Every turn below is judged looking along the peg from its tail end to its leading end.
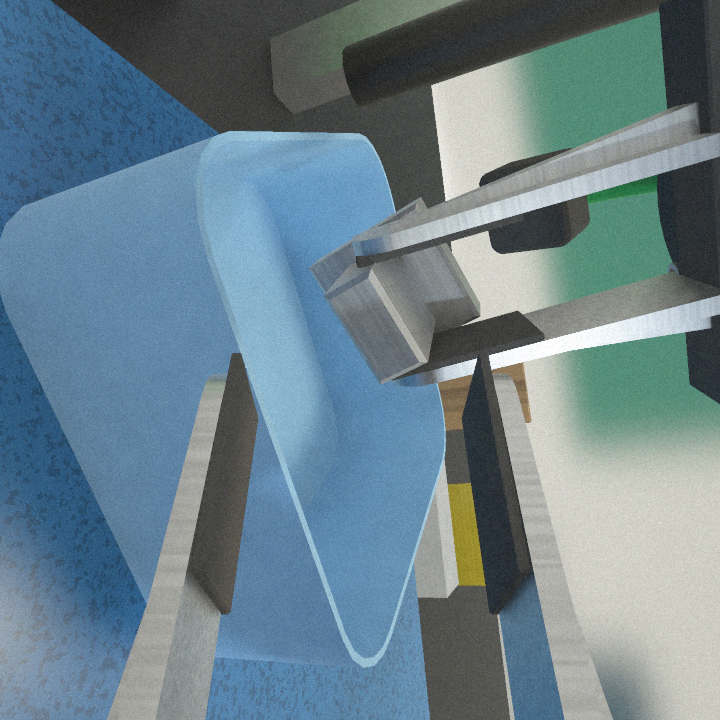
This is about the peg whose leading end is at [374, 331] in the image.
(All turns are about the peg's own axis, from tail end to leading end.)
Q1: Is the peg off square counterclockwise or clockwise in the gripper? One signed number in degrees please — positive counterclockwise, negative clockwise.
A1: -16
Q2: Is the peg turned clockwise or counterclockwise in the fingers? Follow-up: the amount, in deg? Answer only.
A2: Clockwise, 16 deg
